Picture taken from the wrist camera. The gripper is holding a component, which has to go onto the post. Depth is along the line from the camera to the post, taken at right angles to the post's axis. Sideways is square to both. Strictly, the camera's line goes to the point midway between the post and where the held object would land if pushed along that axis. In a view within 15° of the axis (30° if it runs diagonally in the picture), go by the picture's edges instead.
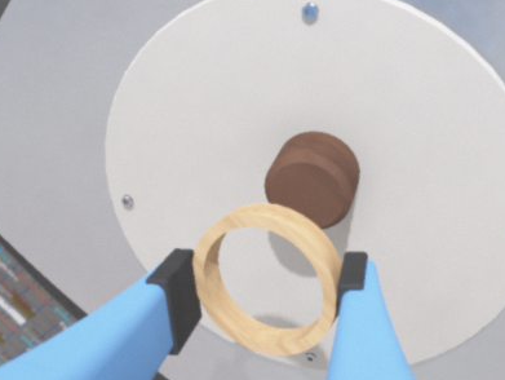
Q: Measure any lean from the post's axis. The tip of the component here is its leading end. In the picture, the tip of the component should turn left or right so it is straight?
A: left

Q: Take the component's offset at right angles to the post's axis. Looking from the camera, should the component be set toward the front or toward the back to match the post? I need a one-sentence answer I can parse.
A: It should be set toward the front.

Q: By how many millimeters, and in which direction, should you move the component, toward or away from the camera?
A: 9 mm toward the camera

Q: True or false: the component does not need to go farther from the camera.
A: True

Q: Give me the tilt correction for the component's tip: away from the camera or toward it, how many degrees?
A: Toward the camera, 9°

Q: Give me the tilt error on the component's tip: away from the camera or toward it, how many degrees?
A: Away from the camera, 9°

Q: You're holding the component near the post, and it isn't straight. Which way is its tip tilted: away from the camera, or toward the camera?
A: away
